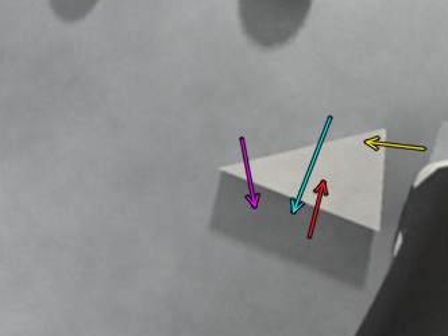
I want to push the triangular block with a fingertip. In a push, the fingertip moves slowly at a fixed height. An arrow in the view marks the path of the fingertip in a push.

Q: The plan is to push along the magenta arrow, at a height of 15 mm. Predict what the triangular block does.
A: It slides, and turns counterclockwise by about 35° (seen from above).
